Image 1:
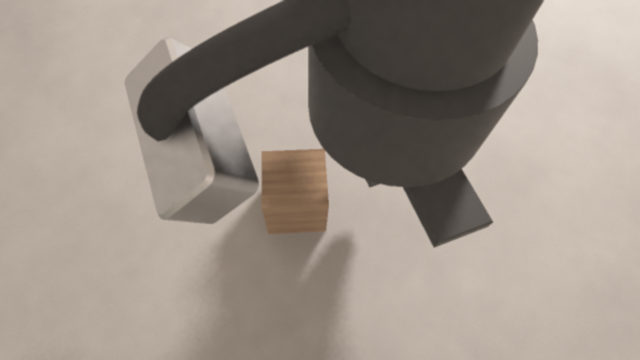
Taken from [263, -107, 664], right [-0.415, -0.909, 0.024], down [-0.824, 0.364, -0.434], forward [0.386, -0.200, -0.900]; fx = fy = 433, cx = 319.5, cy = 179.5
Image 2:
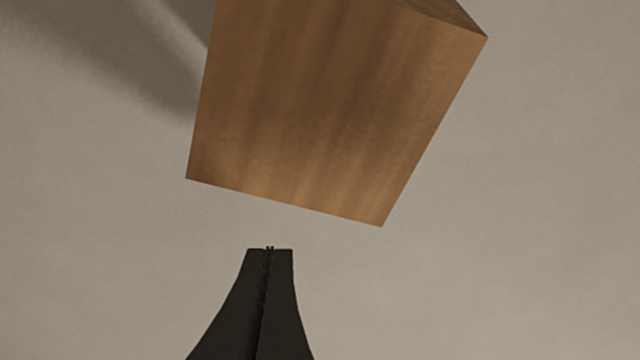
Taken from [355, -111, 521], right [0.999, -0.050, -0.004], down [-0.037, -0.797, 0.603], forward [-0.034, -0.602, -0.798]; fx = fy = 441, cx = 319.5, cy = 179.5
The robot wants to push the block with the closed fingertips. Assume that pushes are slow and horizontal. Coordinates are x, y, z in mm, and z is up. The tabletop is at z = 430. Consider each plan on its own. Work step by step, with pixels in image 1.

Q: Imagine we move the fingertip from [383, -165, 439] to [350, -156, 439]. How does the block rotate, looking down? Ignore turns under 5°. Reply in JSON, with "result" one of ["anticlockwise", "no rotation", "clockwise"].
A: Center of mass: [295, 193]
Path: [314, 143] to [325, 193]
Looking along the push, its line passes 17 mm left of the center of mass.
Pushing on the left turns it clockwise.
Answer: {"result": "clockwise"}

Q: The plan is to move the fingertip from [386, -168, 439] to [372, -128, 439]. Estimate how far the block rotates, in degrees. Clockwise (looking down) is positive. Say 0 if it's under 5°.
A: Center of mass: [295, 193]
Path: [316, 137] to [263, 181]
Looking along the push, its line passes 22 mm right of the center of mass.
Pushing on the right turns it counterclockwise.
Answer: -25

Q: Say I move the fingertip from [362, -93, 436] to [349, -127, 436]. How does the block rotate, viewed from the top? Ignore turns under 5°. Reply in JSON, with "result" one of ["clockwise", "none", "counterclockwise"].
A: Center of mass: [295, 193]
Path: [213, 220] to [278, 217]
Looking along the push, its line passes 8 mm right of the center of mass.
Pushing on the right turns it counterclockwise.
Answer: {"result": "counterclockwise"}

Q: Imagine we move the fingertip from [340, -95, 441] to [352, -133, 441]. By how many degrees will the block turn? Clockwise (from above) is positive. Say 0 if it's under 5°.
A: Center of mass: [295, 193]
Path: [228, 251] to [286, 205]
The line of the push goes through the center of mass.
The fingertip meets that side 36° from head-on, so it slides along it, and the force ends up right of the center of mass.
That turns it counterclockwise.
Answer: -18

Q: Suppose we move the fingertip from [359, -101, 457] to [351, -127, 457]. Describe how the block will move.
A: Center of mass: [295, 193]
Path: [222, 205] to [274, 199]
Looking along the push, its line passes 5 mm right of the center of mass.
Pushing on the right turns it counterclockwise.
Answer: It slides, and turns counterclockwise by about 20° (seen from above).

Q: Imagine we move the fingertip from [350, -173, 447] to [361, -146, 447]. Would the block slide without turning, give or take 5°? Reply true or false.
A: Center of mass: [295, 193]
Path: [353, 177] to [301, 179]
Looking along the push, its line passes 9 mm right of the center of mass.
Pushing on the right turns it counterclockwise.
Answer: false
